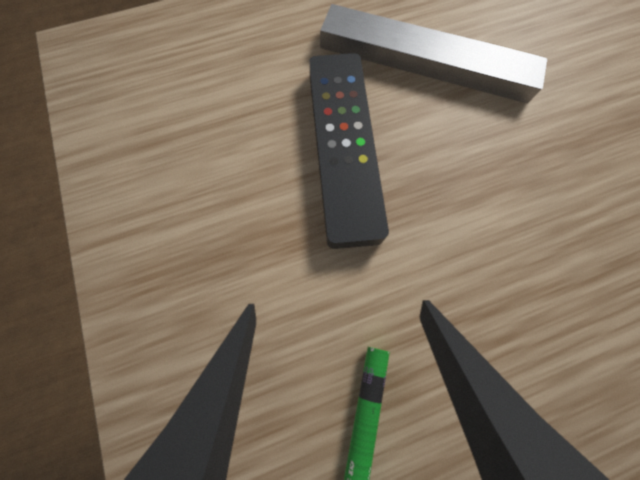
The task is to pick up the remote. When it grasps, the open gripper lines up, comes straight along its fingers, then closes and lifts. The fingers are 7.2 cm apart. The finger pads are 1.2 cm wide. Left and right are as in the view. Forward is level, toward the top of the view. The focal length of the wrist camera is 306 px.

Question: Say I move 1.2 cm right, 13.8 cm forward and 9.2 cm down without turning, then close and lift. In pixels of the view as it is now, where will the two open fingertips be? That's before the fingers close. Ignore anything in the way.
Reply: (299, 150) and (384, 149)

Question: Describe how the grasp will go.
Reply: It's held firmly, and lifts cleanly.
